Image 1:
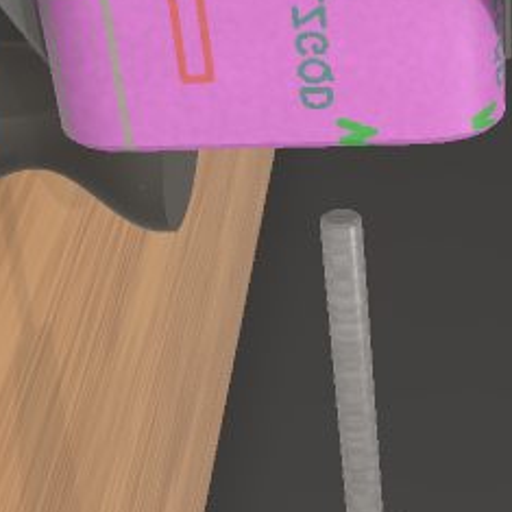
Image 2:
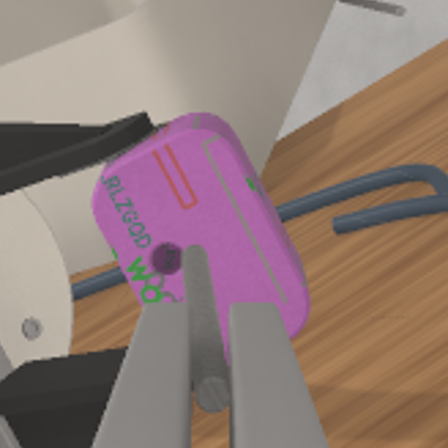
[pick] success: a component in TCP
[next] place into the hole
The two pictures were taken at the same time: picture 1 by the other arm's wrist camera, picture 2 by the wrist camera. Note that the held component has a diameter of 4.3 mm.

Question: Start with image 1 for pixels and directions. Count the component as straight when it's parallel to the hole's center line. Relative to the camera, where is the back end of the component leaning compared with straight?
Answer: Away from the camera

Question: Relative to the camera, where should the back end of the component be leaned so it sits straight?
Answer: Toward the camera

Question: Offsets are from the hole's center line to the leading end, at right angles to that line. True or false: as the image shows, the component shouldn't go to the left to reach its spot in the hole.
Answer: False

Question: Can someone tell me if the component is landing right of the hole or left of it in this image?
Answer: It's landing right of it.

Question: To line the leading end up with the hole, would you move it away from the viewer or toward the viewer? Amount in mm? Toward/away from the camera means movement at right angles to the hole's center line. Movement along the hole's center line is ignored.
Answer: toward, 6 mm

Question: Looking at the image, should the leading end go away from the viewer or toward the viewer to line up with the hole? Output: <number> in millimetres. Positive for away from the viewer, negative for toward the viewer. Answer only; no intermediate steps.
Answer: -6

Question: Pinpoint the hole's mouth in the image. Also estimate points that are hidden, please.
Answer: (309,121)

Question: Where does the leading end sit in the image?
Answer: (340,216)

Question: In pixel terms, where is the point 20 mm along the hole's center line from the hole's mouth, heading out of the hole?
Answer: (327,308)

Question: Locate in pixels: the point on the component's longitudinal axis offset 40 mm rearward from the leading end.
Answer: (364,510)

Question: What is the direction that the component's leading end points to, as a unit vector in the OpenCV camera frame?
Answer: [0.01, -0.88, -0.48]

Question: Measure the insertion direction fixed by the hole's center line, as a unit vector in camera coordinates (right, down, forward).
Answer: [-0.01, -0.90, -0.43]

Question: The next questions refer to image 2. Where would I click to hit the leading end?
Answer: (194,256)

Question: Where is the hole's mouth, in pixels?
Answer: (167,260)

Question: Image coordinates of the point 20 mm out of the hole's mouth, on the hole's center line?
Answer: (161,294)

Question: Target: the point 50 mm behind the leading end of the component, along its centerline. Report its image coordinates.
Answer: (208,356)

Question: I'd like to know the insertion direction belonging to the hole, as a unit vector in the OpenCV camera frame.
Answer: [0.02, -0.17, 0.99]

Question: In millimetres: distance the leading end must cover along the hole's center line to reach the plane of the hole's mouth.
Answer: 13 mm

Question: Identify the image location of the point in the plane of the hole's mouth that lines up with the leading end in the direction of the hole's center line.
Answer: (196,237)

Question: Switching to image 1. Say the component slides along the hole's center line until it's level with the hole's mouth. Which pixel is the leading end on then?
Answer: (330,100)

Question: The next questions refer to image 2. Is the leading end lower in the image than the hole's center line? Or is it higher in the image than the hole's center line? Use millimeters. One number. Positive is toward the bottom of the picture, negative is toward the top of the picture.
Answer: -4

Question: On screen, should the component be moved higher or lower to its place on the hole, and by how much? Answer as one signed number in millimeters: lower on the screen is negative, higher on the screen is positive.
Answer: -4 mm

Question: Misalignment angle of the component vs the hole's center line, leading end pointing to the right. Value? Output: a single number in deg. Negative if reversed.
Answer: -4

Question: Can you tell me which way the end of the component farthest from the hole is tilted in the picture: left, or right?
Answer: Right
